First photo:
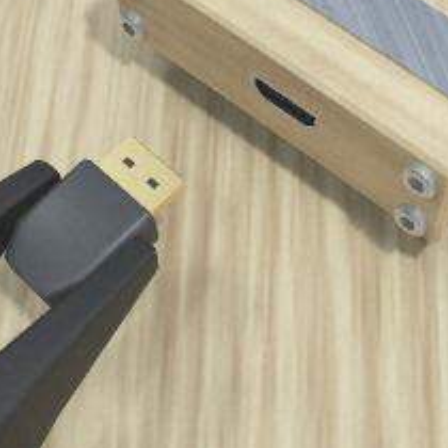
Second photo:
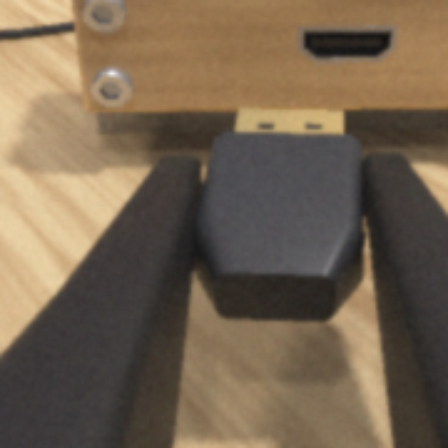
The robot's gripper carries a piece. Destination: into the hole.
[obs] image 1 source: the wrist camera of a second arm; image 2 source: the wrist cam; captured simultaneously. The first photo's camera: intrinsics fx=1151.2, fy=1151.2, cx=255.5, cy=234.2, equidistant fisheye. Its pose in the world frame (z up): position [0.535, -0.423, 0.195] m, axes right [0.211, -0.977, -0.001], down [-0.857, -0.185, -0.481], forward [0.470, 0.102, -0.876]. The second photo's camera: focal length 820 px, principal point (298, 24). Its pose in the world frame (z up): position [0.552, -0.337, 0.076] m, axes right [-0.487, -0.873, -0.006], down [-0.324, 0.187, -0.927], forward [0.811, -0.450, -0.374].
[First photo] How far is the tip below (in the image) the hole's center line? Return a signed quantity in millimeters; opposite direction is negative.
-7.9
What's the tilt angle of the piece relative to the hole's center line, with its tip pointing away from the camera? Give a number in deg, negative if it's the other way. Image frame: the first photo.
-6
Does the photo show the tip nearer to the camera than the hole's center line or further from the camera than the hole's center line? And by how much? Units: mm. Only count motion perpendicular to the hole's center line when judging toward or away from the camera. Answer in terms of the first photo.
Further, 5.0 mm
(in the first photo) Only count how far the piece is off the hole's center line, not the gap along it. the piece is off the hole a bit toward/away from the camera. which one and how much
away, 5.0 mm
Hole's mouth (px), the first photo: (284, 103)
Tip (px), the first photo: (159, 163)
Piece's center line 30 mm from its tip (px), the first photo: (36, 277)
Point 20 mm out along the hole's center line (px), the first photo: (211, 175)
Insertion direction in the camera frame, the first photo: [0.65, -0.67, 0.37]
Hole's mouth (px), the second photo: (347, 44)
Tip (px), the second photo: (291, 122)
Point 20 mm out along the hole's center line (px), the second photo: (357, 101)
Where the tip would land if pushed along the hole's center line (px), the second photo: (290, 52)
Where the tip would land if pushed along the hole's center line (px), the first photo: (245, 81)
